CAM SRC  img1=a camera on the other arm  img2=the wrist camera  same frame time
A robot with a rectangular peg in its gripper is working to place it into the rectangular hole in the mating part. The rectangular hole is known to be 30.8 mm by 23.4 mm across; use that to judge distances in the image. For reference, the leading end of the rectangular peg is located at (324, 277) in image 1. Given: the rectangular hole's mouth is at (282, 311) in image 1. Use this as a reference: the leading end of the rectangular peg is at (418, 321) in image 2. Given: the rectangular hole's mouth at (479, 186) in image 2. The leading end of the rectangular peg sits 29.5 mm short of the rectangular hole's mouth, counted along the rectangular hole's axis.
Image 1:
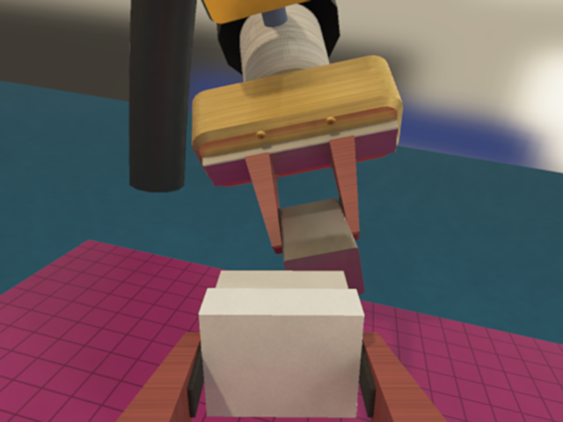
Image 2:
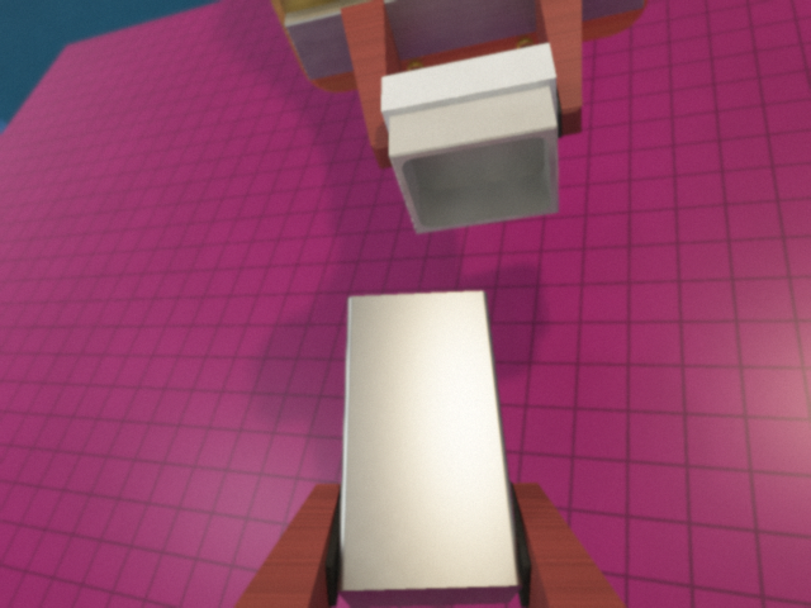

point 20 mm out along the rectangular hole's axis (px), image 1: (282, 277)
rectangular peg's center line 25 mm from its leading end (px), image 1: (317, 246)
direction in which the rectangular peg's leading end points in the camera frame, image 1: [0.02, 0.37, -0.93]
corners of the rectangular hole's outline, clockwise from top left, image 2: (398, 160), (548, 134), (551, 209), (422, 229)
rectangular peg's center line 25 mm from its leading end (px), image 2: (423, 436)
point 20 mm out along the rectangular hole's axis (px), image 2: (485, 260)
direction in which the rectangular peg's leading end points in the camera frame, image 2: [-0.02, -0.83, 0.56]
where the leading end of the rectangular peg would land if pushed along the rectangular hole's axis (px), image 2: (416, 212)
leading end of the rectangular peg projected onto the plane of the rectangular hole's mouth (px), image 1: (333, 326)
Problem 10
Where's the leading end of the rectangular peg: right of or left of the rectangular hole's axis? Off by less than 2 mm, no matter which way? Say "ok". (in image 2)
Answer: left
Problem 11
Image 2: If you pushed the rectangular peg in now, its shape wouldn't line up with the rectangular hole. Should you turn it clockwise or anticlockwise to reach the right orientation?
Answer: Turn it anticlockwise.
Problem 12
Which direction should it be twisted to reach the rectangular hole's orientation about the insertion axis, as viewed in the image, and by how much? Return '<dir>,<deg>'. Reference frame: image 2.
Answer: counterclockwise,11.4
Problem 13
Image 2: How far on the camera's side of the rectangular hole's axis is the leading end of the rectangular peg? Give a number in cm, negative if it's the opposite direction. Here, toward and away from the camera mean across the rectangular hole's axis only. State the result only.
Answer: -0.72
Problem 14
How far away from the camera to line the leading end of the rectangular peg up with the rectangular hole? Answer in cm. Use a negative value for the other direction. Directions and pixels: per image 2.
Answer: -0.72
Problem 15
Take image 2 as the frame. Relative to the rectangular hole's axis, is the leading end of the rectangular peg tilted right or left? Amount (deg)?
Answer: left, 1.4°
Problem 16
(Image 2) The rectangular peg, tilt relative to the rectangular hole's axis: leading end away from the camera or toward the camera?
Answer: away
